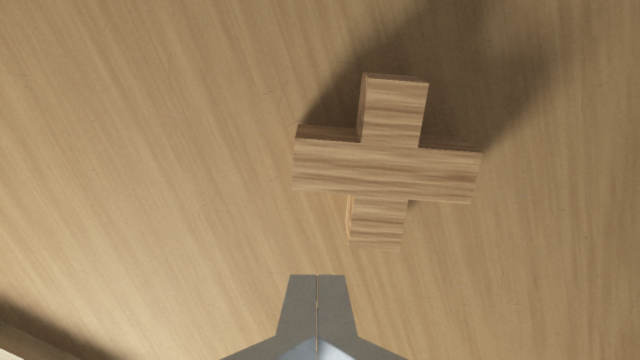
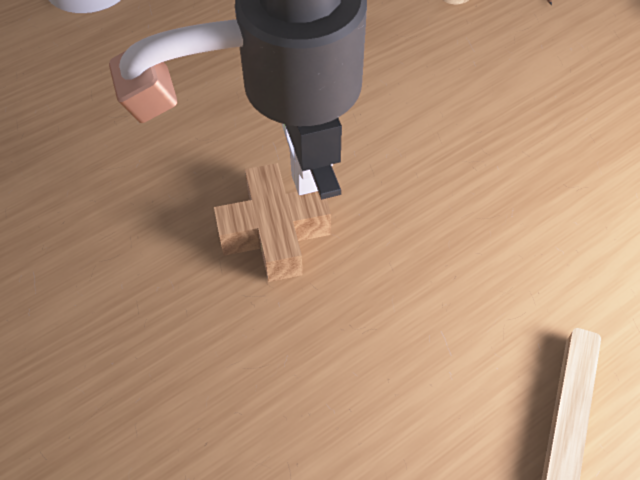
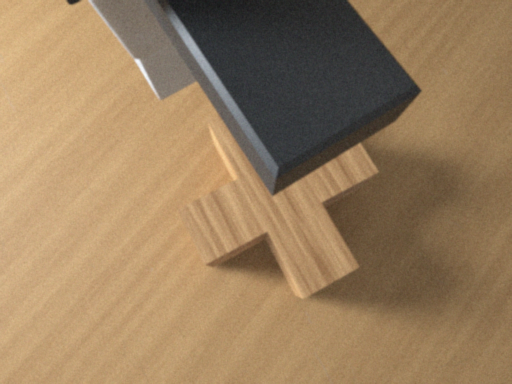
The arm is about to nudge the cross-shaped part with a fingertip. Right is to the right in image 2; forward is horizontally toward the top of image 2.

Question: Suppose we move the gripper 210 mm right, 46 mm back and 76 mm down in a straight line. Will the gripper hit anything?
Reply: No.
